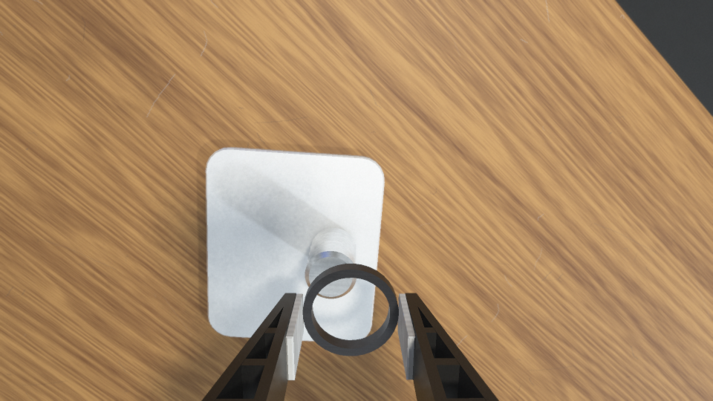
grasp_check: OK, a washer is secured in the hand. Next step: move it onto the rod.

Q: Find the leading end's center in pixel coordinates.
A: (350, 306)
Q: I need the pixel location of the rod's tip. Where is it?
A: (330, 277)
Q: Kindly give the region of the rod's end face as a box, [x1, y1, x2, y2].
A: [308, 256, 352, 296]
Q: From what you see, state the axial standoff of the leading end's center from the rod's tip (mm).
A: 36.7 mm
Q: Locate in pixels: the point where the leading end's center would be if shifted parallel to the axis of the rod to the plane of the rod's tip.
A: (350, 266)
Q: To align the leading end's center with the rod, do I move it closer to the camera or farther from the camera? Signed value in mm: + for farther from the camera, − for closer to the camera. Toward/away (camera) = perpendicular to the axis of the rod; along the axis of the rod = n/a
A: 5.5
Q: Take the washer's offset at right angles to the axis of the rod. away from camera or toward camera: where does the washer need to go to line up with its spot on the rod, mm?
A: away from camera, 5.5 mm
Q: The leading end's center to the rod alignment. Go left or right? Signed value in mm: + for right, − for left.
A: -8.8
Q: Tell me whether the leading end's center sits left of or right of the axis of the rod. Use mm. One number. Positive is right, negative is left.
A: 8.8
